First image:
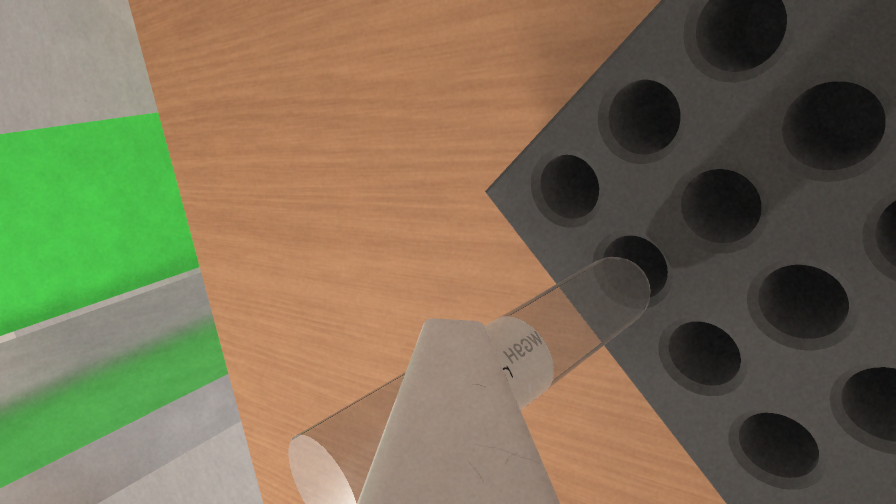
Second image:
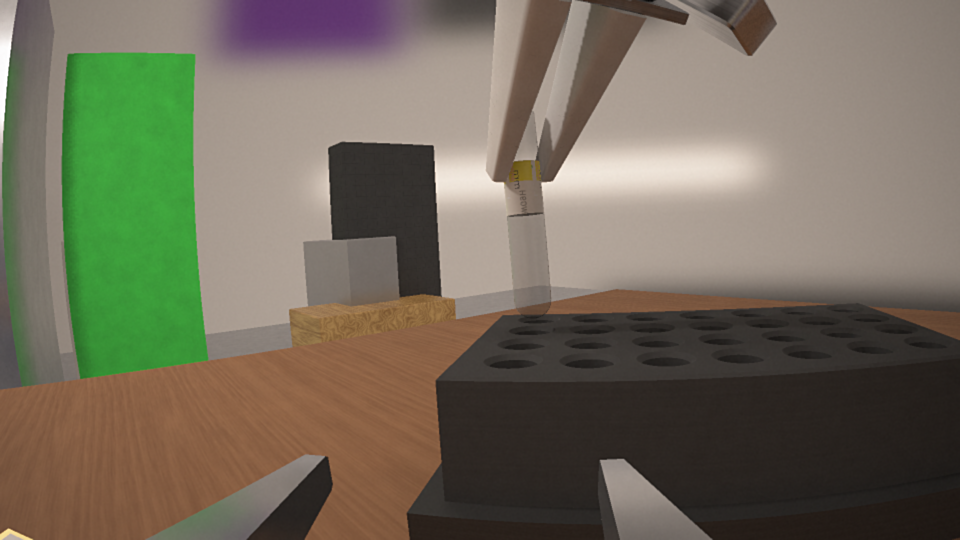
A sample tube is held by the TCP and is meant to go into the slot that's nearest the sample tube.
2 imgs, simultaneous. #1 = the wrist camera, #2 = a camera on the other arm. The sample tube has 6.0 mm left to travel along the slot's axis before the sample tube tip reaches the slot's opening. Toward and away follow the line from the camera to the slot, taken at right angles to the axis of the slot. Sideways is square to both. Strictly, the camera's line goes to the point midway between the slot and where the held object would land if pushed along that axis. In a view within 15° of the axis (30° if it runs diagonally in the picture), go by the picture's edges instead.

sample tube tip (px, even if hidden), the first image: [629, 280]
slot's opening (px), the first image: [631, 270]
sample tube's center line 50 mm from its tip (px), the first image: [509, 362]
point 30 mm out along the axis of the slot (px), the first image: [577, 313]
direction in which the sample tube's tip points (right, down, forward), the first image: [0.68, -0.29, 0.68]
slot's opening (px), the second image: [532, 330]
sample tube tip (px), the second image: [534, 318]
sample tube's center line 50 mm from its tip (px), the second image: [525, 209]
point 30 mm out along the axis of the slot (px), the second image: [529, 265]
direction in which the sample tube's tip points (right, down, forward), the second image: [0.09, 1.00, 0.02]
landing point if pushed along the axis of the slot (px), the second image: [534, 331]
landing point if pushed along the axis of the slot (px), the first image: [639, 273]
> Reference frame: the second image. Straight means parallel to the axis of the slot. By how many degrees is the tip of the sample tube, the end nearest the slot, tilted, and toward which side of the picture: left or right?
2° to the right
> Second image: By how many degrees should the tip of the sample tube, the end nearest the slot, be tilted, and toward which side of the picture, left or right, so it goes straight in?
2° to the left
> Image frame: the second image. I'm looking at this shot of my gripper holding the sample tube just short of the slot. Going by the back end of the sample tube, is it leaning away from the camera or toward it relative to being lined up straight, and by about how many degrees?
Away from the camera, 3°
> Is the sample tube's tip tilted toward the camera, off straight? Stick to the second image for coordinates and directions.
Yes.
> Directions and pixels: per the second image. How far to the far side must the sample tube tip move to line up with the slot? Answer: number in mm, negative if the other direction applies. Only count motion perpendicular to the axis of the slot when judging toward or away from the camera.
+2
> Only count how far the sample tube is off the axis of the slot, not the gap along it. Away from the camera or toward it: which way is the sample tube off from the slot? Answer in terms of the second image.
toward
